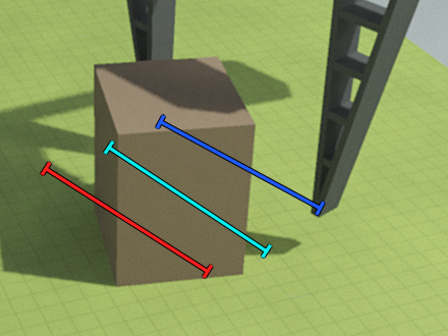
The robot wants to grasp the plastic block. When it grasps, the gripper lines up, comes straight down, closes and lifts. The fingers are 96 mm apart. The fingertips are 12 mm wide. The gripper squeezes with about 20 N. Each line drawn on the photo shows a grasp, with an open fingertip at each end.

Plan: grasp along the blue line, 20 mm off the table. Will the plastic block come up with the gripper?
No
